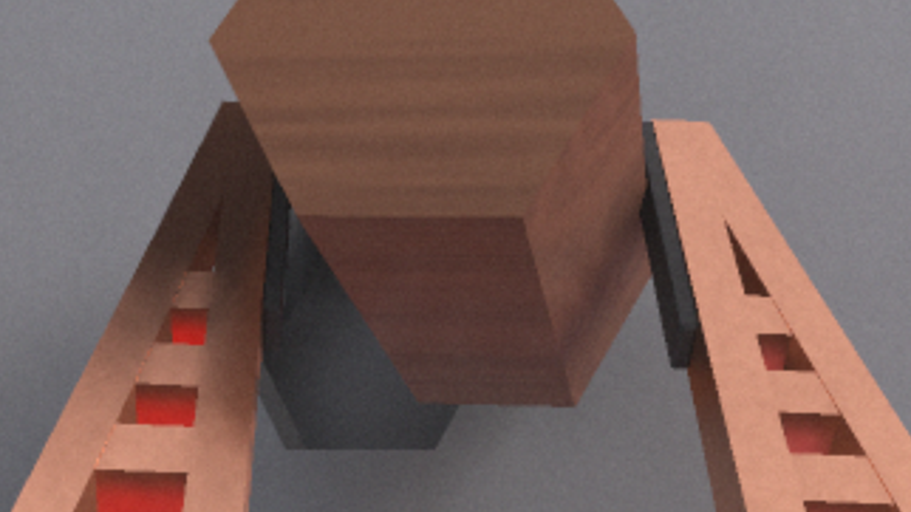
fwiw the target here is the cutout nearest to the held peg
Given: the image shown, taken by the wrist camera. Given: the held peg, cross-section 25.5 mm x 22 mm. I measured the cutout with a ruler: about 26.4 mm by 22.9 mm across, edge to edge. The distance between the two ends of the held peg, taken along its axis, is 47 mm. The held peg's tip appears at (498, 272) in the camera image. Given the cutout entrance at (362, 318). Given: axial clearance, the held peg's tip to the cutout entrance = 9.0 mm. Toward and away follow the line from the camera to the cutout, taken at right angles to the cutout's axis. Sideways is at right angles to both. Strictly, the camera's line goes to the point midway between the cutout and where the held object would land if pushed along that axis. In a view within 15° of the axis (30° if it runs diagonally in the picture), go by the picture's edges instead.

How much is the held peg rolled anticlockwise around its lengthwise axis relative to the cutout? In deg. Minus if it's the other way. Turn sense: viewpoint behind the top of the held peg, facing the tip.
-2
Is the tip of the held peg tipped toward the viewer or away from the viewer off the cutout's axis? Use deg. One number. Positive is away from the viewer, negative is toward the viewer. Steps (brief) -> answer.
If it were straight, the held peg would be seen about 16° from end-on
It's seen about 18° from end-on
Its top leans 18 - 16 = 2° away from the viewer, so its tip points toward the viewer
=> -2
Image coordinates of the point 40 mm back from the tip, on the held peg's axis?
(433, 85)
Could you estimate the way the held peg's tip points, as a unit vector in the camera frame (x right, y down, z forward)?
[0.19, 0.47, 0.86]
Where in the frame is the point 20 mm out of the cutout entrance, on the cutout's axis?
(319, 257)
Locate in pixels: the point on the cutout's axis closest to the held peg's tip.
(344, 292)
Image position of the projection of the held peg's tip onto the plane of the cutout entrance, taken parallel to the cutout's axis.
(508, 299)
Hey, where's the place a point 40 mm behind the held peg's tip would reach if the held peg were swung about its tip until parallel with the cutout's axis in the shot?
(436, 99)
